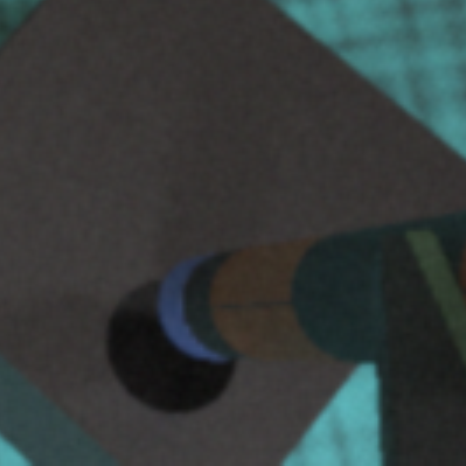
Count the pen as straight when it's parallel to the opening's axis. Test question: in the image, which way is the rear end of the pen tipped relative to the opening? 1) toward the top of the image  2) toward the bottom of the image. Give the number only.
2
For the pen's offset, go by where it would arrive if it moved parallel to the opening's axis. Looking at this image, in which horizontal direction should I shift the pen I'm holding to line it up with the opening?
To the left.
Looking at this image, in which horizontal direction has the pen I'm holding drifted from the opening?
To the right.
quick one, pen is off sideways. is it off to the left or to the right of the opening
to the right
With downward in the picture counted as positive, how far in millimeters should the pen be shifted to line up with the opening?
+3 mm
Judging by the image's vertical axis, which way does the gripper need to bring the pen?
Down
